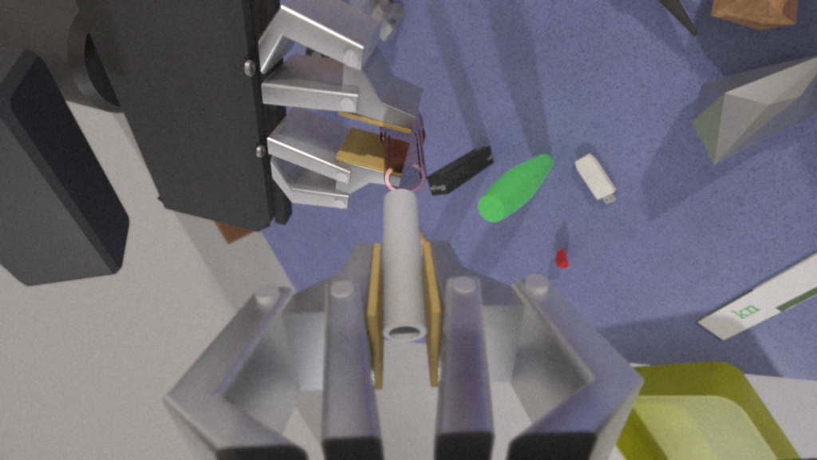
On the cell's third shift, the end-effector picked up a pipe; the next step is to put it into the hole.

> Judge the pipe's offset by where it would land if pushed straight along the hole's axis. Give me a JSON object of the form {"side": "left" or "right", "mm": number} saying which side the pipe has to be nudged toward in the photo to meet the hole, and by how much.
{"side": "right", "mm": 2.1}
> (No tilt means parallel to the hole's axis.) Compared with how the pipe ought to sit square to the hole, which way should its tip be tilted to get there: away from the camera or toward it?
Away from the camera
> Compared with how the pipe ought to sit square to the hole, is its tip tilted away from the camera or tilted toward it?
Toward it
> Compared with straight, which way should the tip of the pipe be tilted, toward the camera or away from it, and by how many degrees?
Away from the camera, 2°
